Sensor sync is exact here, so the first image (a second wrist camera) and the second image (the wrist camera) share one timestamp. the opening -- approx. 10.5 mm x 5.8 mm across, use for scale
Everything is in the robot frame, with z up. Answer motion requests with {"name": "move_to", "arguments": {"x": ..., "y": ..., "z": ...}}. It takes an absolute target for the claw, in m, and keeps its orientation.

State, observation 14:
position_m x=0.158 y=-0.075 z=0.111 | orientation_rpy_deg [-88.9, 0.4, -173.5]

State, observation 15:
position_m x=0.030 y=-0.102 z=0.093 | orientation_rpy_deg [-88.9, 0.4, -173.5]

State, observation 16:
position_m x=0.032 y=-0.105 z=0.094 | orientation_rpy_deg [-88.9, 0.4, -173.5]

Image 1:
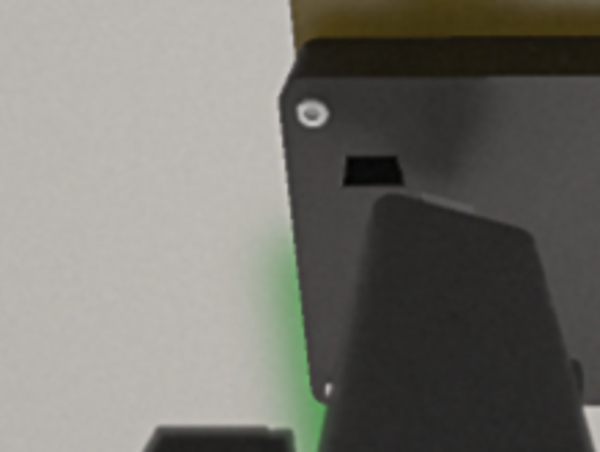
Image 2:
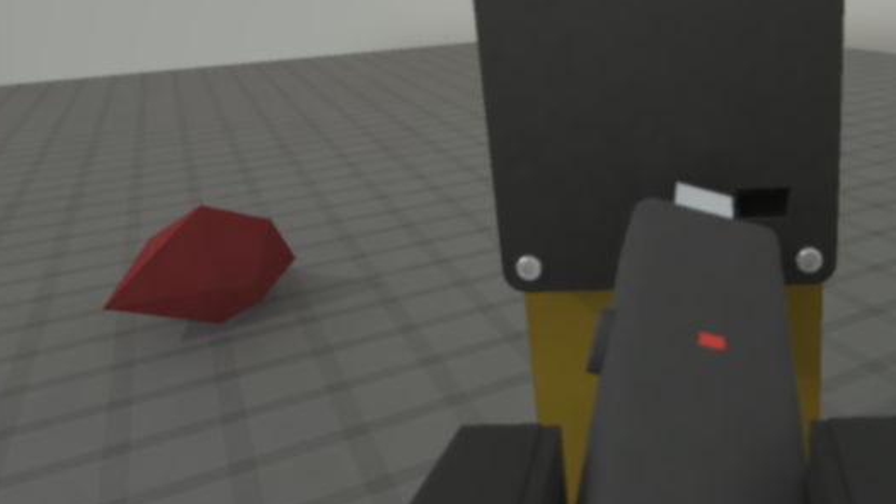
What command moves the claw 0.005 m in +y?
{"name": "move_to", "arguments": {"x": 0.032, "y": -0.100, "z": 0.094}}
